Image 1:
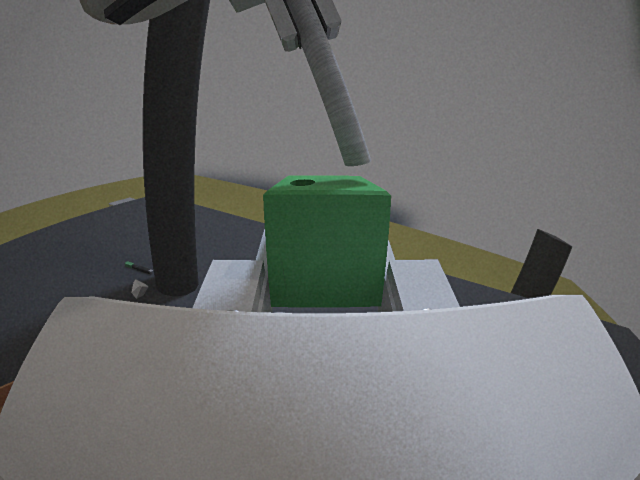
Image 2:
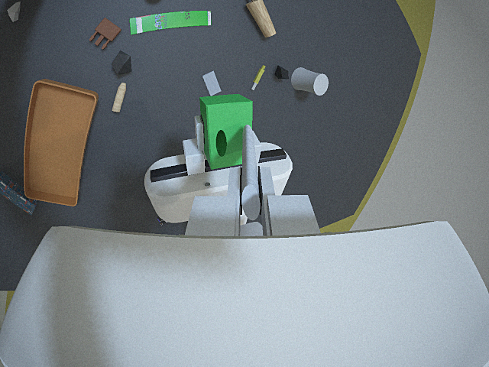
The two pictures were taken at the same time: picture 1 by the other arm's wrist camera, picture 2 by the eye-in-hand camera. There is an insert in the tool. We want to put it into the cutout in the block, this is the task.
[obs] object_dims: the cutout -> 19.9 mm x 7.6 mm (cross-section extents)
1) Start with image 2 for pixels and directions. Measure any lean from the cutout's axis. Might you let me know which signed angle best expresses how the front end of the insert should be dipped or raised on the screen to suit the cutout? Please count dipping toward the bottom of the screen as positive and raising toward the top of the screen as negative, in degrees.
+2°
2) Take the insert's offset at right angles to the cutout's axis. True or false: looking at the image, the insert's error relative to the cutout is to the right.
True
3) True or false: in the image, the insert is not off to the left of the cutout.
True
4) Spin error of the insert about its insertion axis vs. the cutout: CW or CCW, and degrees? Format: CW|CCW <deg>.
CCW 7
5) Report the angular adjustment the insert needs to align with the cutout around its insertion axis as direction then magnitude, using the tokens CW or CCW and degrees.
CW 7
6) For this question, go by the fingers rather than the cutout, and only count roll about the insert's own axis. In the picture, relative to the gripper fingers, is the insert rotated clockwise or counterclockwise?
It's rotated counterclockwise.
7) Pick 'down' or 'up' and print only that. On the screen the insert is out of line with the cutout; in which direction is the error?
up
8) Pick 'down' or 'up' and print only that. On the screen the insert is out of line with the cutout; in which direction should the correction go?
down
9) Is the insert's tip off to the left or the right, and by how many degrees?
The right, 19°
